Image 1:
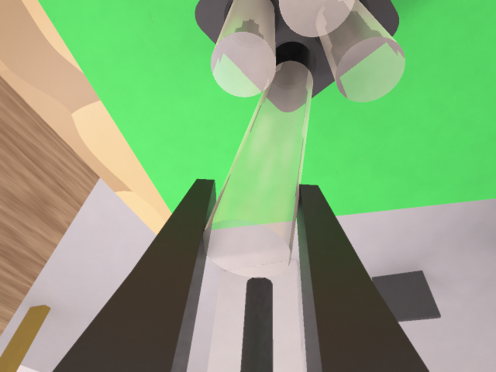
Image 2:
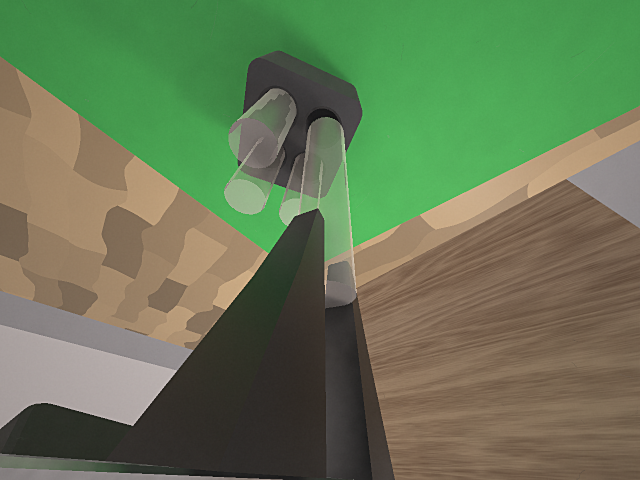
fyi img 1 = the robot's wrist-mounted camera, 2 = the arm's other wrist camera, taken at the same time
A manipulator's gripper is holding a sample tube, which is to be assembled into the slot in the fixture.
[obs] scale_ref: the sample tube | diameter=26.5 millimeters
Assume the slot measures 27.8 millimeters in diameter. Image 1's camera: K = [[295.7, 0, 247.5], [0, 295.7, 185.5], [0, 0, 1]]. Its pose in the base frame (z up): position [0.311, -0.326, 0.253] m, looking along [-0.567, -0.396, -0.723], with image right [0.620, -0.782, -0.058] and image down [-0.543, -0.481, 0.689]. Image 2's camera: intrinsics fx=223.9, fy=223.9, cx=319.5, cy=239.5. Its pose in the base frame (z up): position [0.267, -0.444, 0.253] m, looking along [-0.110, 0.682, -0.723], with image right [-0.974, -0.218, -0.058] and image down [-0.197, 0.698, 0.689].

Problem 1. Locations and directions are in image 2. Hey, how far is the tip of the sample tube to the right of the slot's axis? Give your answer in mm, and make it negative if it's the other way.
3.3

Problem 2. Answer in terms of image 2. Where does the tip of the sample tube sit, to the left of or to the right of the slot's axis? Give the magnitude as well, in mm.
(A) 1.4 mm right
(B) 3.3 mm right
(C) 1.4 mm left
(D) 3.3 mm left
B

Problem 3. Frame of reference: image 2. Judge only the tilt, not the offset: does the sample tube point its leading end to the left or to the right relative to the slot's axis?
left

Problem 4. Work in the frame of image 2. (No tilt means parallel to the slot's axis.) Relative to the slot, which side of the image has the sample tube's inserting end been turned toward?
Left

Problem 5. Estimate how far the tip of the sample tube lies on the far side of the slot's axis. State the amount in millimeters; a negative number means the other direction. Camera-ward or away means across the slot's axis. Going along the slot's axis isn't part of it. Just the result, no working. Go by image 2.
-1.4

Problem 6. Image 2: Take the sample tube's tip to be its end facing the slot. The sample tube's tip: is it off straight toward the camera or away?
Toward, by 9°.
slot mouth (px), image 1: (290, 65)
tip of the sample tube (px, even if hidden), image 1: (290, 83)
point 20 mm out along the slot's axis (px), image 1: (292, 79)
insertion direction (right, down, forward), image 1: [0.06, -0.69, 0.72]
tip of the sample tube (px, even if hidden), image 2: (325, 135)
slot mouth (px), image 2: (322, 128)
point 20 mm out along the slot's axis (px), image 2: (320, 137)
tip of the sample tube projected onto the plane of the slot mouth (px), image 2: (326, 127)
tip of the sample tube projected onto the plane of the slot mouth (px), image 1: (289, 71)

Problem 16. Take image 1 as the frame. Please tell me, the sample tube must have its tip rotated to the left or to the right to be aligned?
To the left.

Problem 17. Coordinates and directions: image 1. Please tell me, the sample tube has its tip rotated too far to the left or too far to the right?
Too far to the right.
